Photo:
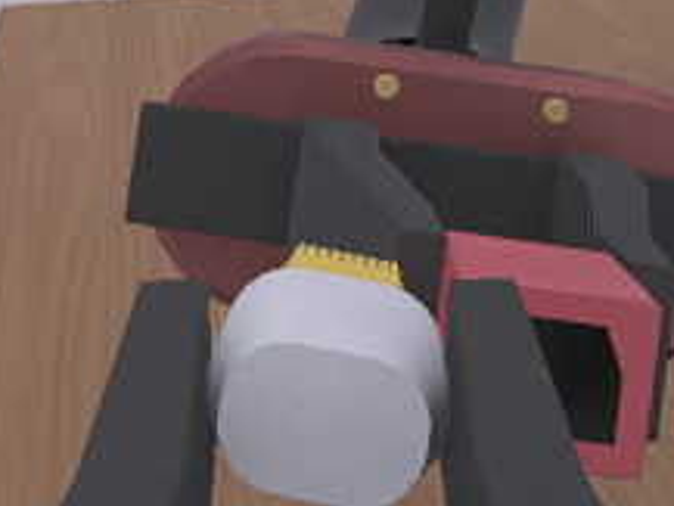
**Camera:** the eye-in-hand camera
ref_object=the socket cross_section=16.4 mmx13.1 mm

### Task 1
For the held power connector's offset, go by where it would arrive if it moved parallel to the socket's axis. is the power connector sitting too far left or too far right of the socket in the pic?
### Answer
too far left

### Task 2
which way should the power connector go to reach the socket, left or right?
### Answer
right

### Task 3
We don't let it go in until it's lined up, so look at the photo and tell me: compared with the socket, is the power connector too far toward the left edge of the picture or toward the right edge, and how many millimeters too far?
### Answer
Toward the left edge, 20.7 mm

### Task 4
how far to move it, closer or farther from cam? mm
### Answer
farther, 15.2 mm

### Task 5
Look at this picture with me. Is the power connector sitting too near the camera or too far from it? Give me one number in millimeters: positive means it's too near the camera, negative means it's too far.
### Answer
+15.2 mm

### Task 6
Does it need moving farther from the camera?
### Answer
Yes.

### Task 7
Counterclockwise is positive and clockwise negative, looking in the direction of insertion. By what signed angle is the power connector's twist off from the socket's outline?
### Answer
-3°

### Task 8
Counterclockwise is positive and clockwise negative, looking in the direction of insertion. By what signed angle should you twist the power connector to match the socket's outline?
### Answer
+3°

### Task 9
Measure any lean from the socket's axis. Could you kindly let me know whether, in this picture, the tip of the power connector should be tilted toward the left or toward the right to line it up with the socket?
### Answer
The tip should be tilted toward the left.
